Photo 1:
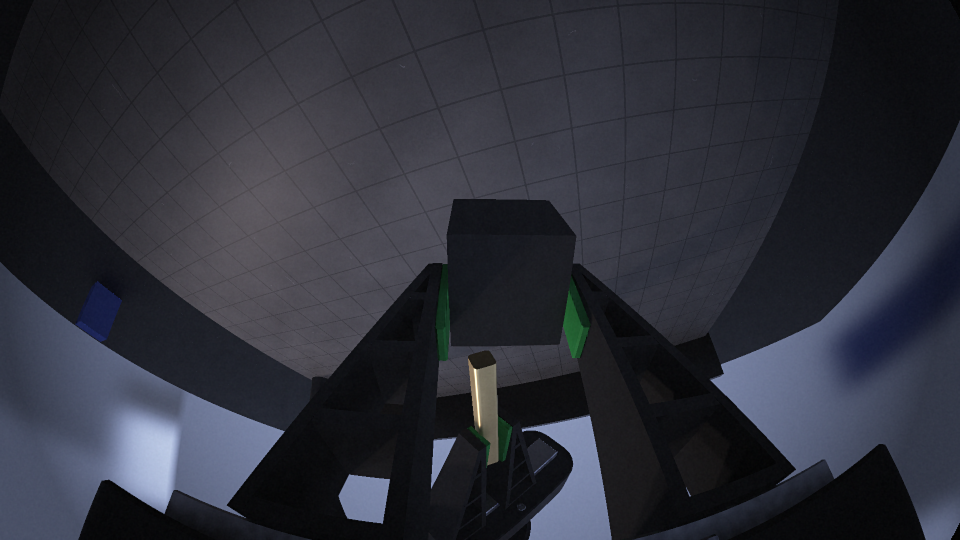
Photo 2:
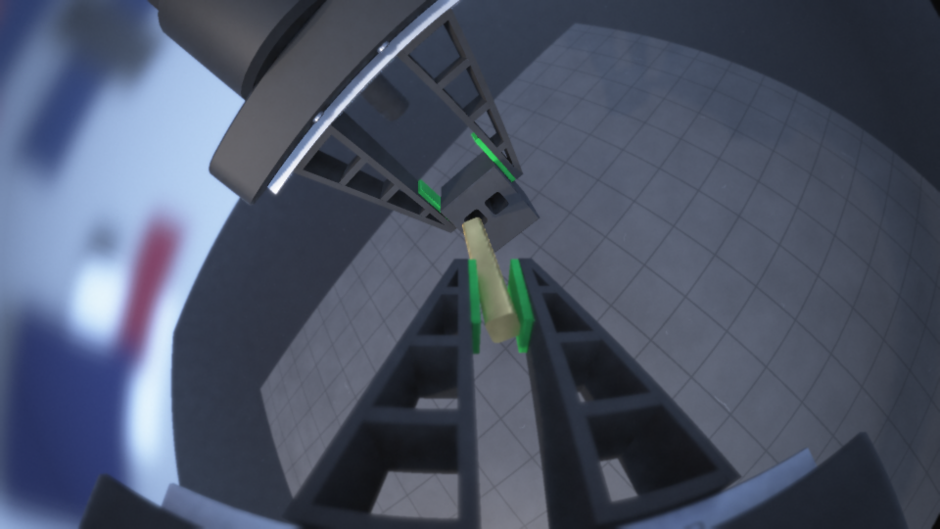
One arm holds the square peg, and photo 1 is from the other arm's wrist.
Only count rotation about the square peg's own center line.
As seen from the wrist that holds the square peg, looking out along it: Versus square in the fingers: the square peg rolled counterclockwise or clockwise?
counterclockwise

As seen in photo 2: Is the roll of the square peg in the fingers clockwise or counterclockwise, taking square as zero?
counterclockwise
